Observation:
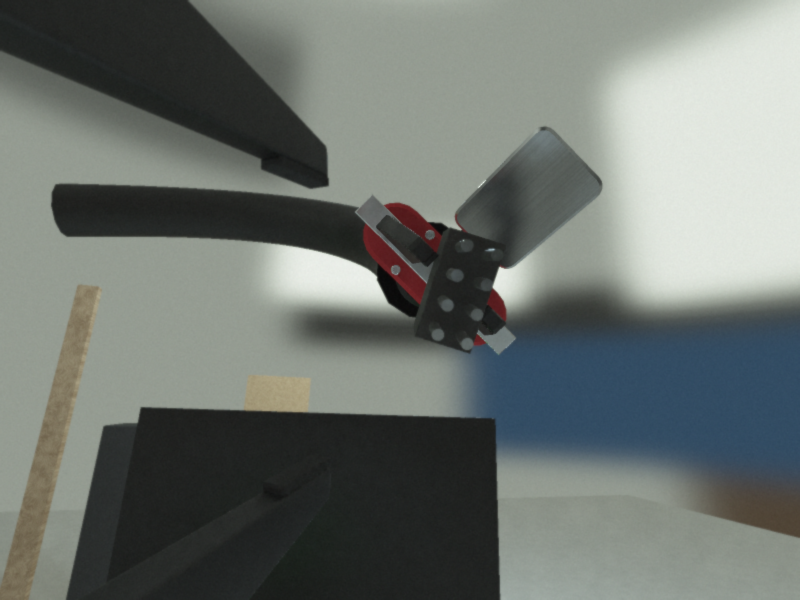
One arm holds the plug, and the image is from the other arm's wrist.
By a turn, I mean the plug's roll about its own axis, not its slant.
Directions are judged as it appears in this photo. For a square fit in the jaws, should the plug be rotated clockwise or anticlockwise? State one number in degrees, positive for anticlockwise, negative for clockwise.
-27
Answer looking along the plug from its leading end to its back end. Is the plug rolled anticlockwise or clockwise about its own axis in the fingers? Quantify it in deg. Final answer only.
27° anticlockwise
